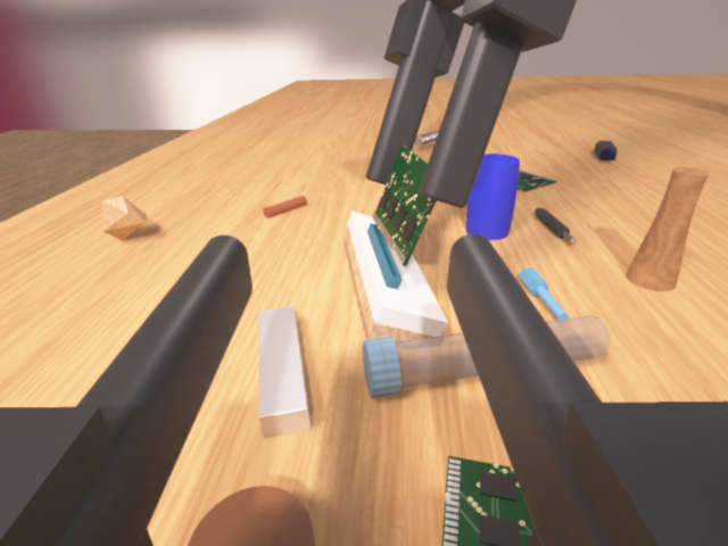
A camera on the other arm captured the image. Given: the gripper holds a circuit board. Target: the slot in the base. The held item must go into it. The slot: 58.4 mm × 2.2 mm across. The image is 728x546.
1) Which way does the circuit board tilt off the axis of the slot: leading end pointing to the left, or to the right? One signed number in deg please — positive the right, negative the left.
0.5

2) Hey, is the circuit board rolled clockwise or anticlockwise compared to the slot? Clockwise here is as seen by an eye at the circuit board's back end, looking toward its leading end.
Anticlockwise

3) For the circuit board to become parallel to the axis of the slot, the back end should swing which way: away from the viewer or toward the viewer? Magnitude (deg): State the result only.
Toward, 1.8 deg

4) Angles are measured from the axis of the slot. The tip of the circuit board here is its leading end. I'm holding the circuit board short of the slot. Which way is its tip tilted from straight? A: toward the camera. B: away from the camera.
A
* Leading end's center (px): (387, 240)
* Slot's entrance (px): (384, 247)
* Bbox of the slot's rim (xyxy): [373, 224, 398, 275]
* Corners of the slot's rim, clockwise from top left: (373, 224), (377, 225), (398, 275), (394, 274)
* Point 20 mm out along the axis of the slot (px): (399, 212)
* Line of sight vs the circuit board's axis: 72.2 deg
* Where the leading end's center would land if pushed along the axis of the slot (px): (384, 247)
